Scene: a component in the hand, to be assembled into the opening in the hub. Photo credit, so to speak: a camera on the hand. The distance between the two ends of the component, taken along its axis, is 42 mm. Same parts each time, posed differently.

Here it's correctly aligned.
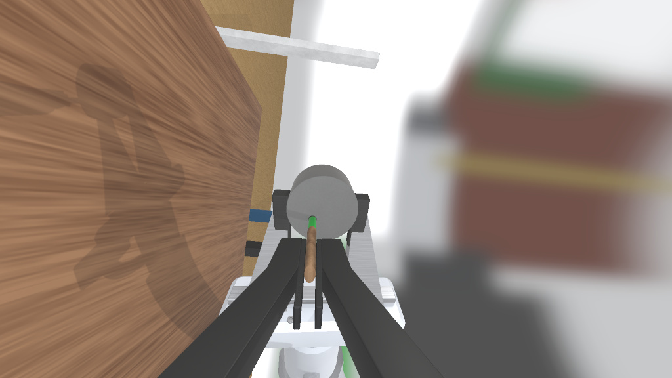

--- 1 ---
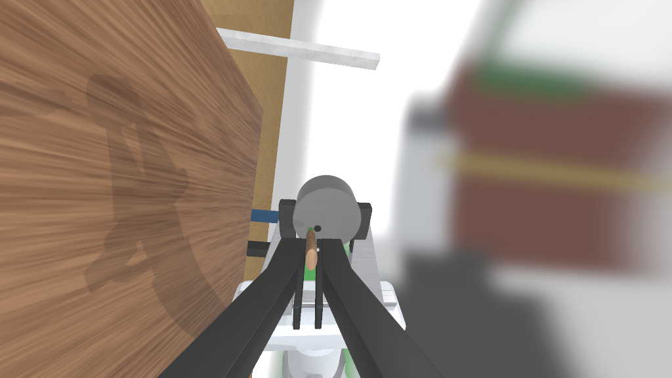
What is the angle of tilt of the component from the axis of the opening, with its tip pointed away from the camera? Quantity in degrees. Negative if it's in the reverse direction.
16.5

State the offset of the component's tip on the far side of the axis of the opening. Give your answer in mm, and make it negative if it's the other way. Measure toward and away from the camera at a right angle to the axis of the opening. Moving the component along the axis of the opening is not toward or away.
-0.8

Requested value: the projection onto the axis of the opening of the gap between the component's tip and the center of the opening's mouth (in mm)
3.3 mm
